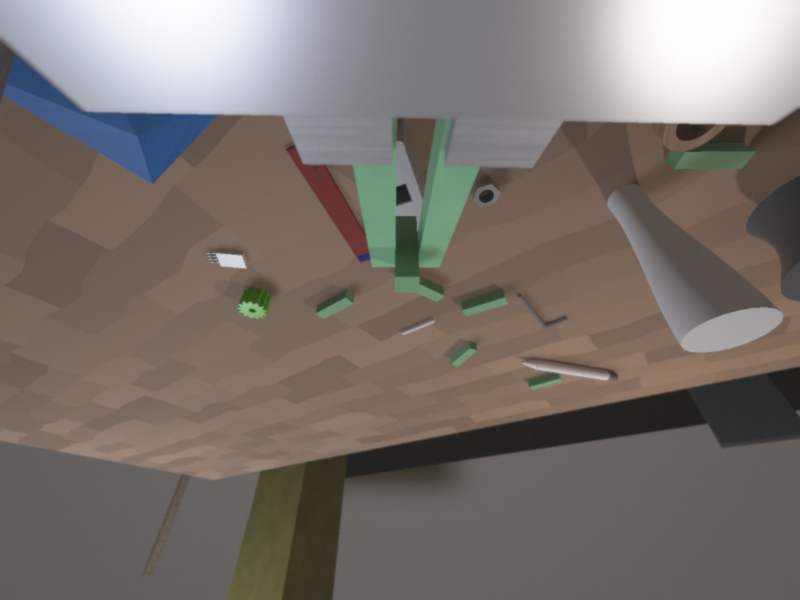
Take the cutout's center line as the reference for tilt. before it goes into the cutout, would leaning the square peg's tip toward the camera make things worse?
yes
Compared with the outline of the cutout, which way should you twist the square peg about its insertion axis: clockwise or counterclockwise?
Twist it counterclockwise.
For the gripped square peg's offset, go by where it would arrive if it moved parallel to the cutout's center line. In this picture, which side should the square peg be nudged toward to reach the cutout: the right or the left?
It should be nudged toward the left.
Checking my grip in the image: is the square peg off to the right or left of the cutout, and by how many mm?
Right, 3.4 mm
